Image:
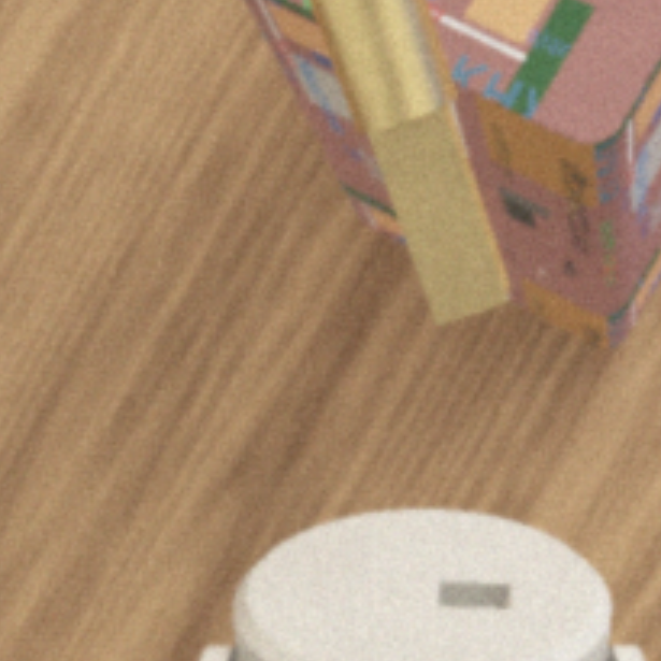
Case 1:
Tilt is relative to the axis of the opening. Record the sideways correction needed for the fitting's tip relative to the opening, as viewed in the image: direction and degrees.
Left, 20°
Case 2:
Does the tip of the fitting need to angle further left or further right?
Further left
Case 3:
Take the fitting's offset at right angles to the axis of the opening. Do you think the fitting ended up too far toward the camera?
Yes
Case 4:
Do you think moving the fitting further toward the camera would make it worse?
Yes
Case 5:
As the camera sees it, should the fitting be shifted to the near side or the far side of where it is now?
the far side
